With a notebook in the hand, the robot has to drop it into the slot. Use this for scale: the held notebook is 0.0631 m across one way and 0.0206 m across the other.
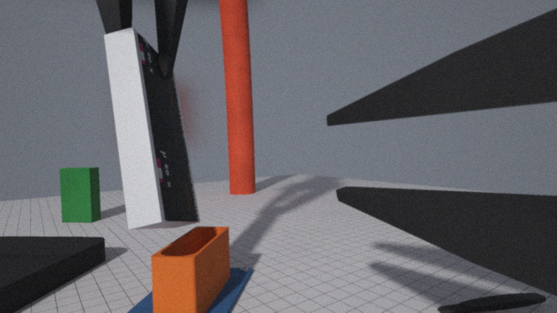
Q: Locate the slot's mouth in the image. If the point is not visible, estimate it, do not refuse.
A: (195,239)
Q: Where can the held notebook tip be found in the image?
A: (169,225)
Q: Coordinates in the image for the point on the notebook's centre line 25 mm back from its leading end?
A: (163,186)
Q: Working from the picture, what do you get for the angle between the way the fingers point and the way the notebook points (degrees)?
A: 18.3
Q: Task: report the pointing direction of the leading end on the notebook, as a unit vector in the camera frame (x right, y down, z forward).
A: [0.22, 0.95, -0.21]
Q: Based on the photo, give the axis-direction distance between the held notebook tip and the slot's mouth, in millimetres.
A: 10.2
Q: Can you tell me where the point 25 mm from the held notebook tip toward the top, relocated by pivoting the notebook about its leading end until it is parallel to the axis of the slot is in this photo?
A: (168,185)
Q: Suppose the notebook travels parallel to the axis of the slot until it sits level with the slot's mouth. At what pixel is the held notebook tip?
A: (170,241)
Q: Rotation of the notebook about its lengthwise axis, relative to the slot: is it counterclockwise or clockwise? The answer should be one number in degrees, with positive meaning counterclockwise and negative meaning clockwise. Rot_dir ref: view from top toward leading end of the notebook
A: +3.2
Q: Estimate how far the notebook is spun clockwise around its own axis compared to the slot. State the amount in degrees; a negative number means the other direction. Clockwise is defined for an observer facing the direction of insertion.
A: -3.2
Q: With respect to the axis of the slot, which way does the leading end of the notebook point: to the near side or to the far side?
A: near side
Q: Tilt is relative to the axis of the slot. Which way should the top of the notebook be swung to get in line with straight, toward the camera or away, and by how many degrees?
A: Toward the camera, 17.0°
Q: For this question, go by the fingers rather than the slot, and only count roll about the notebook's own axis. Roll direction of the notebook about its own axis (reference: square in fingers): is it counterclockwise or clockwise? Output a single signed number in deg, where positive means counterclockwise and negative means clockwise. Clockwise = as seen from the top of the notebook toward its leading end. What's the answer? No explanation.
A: -2.6
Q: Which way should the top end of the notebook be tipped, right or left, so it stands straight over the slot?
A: It should be tipped right.
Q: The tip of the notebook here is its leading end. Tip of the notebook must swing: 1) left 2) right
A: 1
